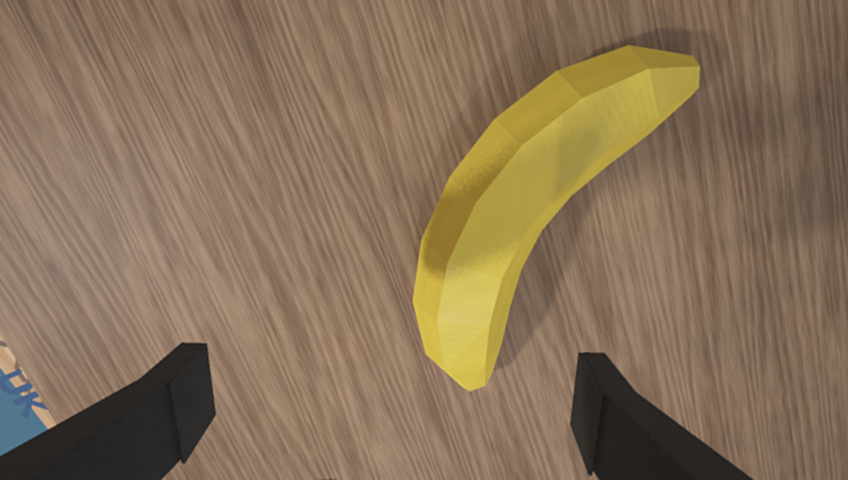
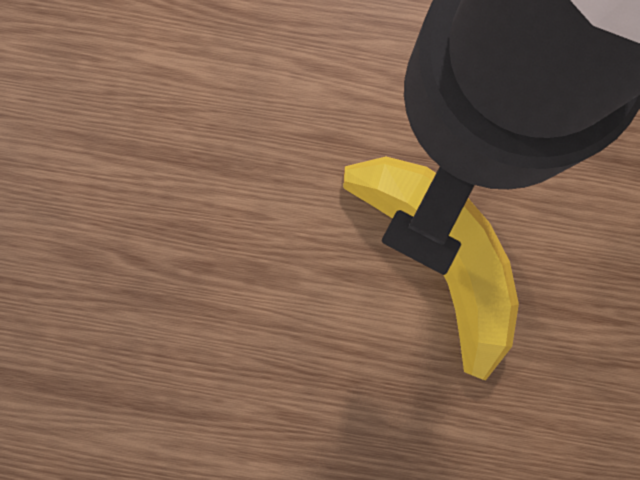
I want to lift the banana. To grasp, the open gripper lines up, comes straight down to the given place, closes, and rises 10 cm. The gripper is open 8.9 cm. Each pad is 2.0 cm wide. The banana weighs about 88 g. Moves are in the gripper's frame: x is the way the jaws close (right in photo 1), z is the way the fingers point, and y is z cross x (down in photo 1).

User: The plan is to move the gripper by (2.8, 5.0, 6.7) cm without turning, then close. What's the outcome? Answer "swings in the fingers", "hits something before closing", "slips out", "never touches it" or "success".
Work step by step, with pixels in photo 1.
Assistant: Open fingertips: (363, 396) and (591, 402)
Their height above the table: 0.7 cm
Way in: clear.
The fingers overlap it by 0.6 cm from their tips.
They meet a corner or a slope.
That's too steep for friction to hold.
Answer: slips out

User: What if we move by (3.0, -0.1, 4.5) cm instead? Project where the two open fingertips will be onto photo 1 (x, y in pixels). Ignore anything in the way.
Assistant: (358, 301) and (634, 307)

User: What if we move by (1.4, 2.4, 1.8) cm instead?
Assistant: (292, 416) and (598, 424)

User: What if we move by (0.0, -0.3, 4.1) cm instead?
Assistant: (262, 300) and (543, 307)

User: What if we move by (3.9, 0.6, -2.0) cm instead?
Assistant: (356, 462) and (779, 474)
